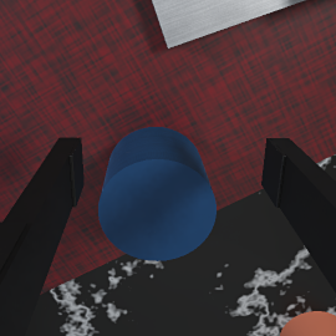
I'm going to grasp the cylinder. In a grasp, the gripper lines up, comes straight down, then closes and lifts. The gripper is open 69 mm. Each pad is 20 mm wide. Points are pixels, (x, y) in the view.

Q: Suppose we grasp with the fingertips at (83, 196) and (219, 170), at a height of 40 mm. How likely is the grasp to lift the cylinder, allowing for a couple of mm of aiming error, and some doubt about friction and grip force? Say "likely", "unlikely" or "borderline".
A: borderline
